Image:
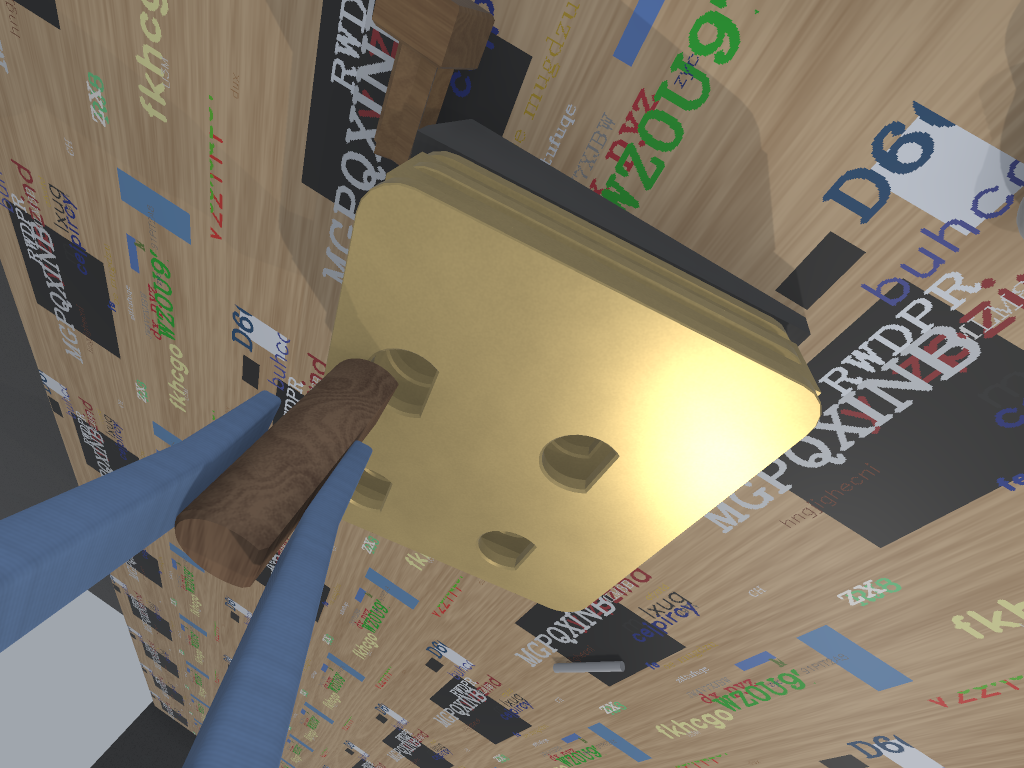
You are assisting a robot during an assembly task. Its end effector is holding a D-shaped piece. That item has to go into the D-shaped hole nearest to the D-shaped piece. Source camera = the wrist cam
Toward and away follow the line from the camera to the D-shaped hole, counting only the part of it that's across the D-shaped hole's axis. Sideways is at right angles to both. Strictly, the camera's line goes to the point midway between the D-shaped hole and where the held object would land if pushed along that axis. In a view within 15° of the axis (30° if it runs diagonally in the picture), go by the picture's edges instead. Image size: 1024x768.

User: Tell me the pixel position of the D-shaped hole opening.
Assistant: (405, 385)

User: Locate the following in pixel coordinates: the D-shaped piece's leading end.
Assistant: (369, 390)

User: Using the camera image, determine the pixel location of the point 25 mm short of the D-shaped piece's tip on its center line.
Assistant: (324, 442)

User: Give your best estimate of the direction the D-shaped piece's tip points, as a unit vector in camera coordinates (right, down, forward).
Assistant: [0.24, -0.54, 0.81]

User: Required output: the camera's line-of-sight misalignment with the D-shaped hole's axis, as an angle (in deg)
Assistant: 45

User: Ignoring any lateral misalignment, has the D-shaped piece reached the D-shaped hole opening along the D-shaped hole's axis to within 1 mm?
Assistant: yes

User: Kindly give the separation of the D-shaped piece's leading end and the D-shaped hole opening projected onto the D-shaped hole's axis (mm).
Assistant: 1.0

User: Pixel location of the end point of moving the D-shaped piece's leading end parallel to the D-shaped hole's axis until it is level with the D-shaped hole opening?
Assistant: (370, 388)

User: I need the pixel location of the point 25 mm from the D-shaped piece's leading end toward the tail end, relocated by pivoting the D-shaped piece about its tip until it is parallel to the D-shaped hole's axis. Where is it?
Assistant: (328, 447)

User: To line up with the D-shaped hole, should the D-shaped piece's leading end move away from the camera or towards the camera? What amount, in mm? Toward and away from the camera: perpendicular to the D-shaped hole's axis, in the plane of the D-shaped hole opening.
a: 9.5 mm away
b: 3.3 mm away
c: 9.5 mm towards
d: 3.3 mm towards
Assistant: c

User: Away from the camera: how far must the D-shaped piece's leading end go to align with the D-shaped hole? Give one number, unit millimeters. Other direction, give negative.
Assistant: -9.5

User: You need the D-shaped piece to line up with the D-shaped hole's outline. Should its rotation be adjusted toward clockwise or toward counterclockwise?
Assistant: It should be adjusted toward counterclockwise.

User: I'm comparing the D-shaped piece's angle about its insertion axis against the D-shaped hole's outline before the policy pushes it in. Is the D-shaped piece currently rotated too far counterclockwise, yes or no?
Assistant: No.

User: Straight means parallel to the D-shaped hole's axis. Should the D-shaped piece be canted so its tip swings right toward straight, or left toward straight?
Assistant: Left

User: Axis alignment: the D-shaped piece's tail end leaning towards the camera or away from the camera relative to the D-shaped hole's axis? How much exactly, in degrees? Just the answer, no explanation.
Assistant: 2 deg towards

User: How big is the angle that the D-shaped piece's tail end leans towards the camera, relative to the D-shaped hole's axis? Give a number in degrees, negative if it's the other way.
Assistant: +2

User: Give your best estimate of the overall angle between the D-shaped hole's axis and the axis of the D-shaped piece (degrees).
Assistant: 4
